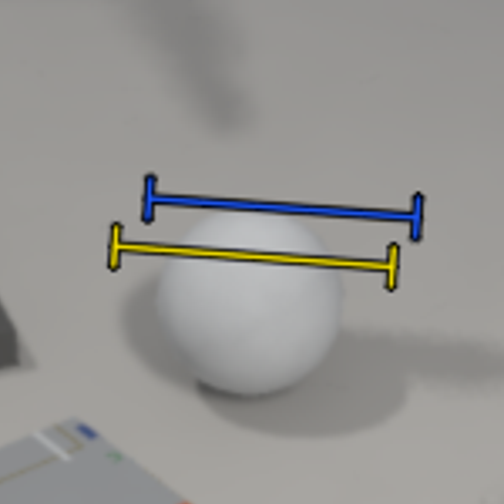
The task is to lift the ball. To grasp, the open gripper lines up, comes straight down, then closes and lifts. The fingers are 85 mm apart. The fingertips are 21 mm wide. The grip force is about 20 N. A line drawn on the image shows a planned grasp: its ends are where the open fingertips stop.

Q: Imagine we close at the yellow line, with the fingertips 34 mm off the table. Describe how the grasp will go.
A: It's held firmly, and lifts cleanly.
